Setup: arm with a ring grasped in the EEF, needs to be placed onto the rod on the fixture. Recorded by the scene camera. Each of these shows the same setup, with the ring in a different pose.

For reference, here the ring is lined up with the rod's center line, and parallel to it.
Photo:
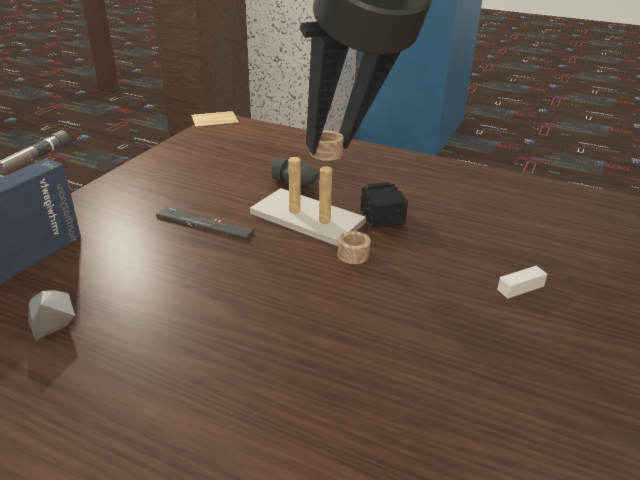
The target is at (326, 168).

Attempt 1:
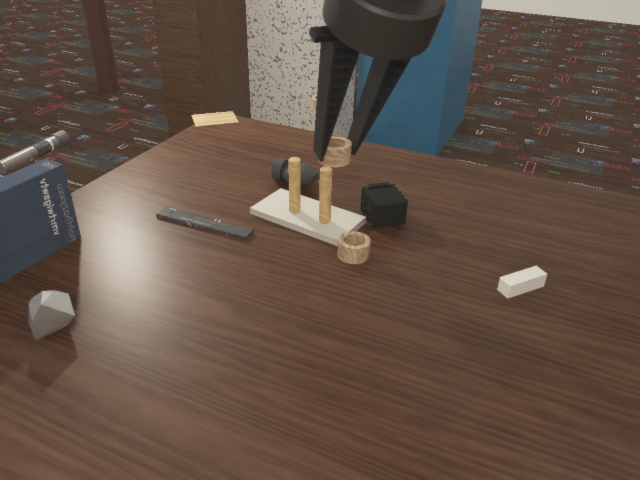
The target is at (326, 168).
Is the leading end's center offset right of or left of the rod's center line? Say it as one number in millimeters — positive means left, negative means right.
-6.9
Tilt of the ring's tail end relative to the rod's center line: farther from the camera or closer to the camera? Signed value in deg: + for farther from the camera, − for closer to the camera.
0
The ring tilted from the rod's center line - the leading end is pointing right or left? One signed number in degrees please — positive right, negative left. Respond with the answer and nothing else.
0
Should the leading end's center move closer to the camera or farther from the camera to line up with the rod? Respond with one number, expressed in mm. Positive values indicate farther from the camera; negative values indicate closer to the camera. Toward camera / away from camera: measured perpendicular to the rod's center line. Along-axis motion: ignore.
14.1
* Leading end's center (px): (334, 160)
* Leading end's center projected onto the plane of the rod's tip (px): (333, 175)
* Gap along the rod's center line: 14.8 mm

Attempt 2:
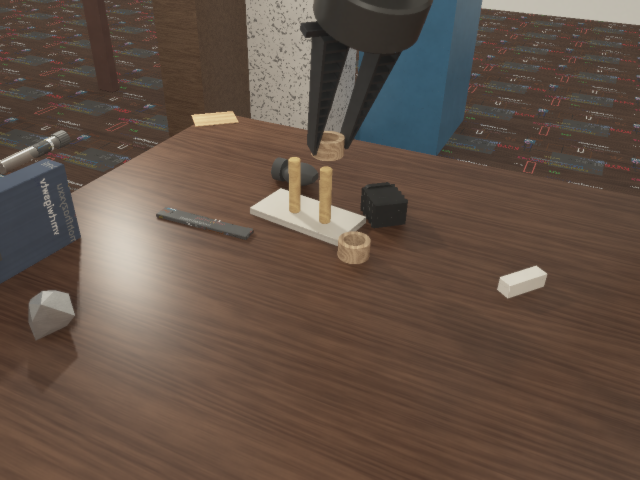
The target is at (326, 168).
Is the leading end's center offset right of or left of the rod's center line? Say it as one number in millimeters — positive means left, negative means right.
-1.0
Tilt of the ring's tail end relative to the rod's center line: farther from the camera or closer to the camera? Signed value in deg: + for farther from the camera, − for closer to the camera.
0
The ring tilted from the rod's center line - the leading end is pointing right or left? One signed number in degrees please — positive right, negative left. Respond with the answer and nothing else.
0
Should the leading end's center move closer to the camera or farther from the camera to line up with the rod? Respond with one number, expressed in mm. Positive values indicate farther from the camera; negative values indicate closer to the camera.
3.0
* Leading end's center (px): (327, 154)
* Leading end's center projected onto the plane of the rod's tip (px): (327, 170)
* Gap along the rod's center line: 15.2 mm

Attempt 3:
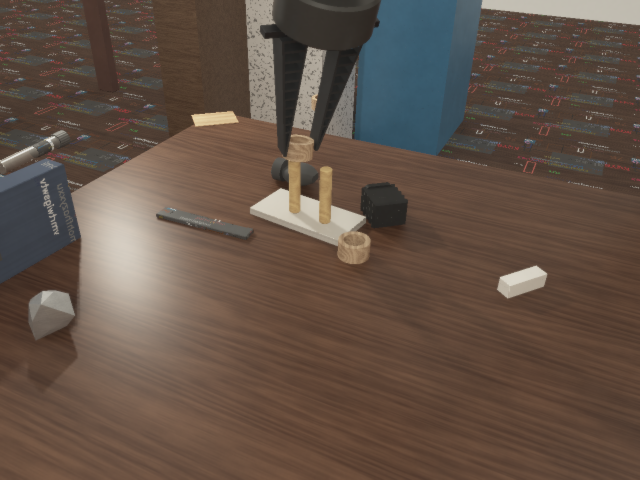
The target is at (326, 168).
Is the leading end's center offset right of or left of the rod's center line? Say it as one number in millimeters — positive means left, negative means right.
26.4
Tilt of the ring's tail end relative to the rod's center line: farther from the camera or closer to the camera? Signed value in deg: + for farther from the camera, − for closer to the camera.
4
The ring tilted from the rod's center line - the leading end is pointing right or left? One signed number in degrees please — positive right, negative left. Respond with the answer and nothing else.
-4
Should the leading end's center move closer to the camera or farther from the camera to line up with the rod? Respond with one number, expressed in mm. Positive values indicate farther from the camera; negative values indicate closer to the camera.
-20.4
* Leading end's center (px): (297, 156)
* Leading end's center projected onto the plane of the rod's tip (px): (297, 158)
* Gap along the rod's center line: 1.9 mm

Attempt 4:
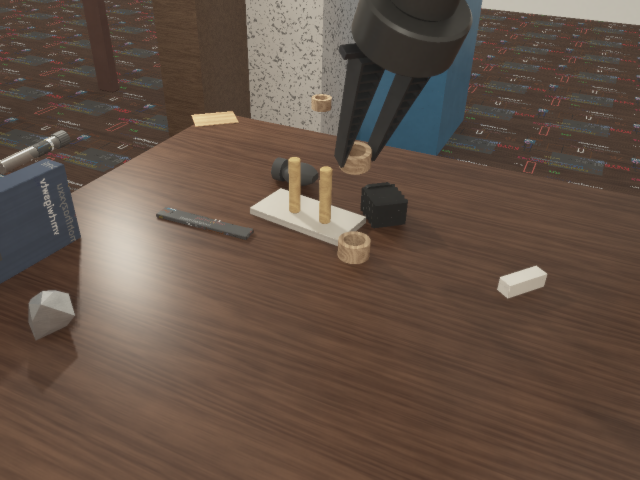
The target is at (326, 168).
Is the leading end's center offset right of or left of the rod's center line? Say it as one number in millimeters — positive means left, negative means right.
-25.6
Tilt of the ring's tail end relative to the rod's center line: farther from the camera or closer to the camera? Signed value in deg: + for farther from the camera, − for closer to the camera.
-11
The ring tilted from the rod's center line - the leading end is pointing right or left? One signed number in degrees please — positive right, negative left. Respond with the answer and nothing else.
2
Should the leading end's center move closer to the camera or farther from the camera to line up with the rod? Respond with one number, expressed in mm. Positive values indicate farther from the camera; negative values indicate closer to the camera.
-3.2
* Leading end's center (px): (355, 165)
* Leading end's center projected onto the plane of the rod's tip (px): (354, 168)
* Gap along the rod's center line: 2.7 mm

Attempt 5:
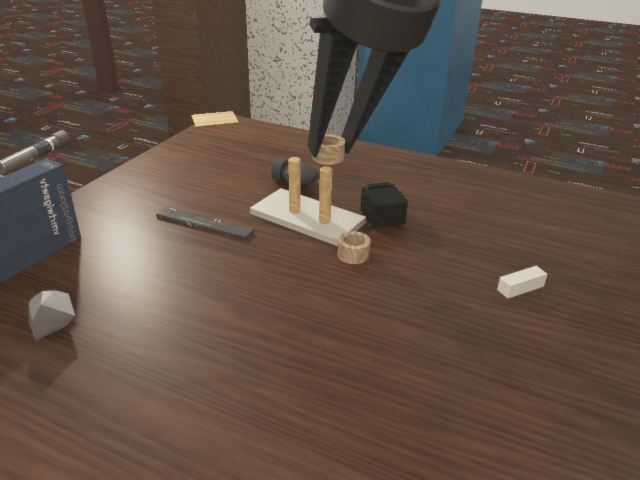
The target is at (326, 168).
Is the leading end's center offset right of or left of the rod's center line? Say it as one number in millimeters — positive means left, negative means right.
-1.7
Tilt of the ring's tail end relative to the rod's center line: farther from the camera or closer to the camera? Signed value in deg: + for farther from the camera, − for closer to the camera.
0
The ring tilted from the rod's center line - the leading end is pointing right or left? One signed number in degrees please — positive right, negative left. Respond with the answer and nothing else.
0
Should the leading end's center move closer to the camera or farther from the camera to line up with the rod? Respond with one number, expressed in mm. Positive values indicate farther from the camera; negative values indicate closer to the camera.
2.8
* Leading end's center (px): (328, 157)
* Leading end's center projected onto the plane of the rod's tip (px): (328, 170)
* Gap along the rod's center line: 11.8 mm

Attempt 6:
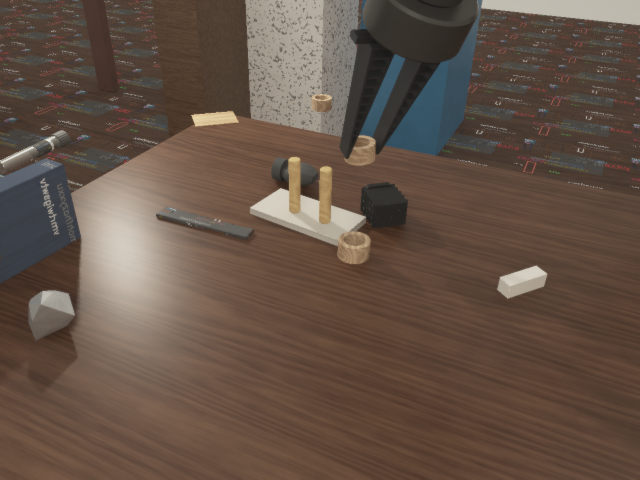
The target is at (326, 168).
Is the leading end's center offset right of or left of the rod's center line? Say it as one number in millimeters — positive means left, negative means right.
-30.1
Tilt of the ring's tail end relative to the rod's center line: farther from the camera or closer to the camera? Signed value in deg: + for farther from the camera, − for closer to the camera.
-3
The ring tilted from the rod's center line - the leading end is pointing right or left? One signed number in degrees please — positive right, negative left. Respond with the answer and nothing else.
4
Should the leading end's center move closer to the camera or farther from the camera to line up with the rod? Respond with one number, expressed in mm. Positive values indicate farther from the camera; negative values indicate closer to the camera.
-16.0
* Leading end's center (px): (359, 158)
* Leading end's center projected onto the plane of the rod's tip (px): (359, 162)
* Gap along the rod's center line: 4.0 mm
